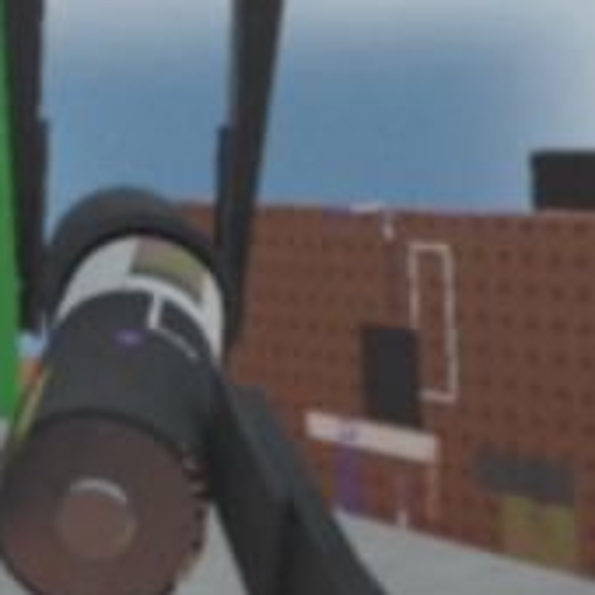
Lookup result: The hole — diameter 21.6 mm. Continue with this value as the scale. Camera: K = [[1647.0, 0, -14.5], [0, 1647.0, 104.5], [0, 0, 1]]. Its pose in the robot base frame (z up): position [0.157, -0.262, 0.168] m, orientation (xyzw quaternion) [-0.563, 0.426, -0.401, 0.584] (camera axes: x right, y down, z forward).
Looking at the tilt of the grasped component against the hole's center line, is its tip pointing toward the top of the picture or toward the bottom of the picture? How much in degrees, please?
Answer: Up, 7.2 degrees
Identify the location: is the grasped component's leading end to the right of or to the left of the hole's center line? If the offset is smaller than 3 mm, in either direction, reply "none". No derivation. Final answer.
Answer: none
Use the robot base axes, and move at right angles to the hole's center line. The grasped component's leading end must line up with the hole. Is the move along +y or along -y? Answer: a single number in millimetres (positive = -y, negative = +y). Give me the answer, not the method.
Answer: 0
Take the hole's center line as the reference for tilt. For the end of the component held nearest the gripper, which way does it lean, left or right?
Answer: left
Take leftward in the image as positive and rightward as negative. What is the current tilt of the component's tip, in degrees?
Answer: -6.9°
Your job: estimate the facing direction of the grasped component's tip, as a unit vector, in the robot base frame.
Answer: [0.98, 0.15, 0.14]
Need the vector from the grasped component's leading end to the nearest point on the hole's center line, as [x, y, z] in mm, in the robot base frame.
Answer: [0.0, 0.1, 0.1]
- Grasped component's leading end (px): (143, 313)
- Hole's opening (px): (141, 310)
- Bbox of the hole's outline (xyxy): [63, 231, 220, 388]
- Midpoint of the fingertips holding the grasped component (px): (99, 425)
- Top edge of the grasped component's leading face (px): (142, 237)
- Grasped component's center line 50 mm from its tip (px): (112, 441)
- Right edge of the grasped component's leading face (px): (221, 316)
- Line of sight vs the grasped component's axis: 16.0 degrees
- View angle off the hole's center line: 8.9 degrees
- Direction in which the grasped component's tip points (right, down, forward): [0.16, -0.15, 0.98]
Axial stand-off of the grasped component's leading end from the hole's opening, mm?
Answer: Hard to tell when looking along the axis: about 0 to 12 mm. A side view would settle it.
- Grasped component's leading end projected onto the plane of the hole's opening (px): (142, 311)
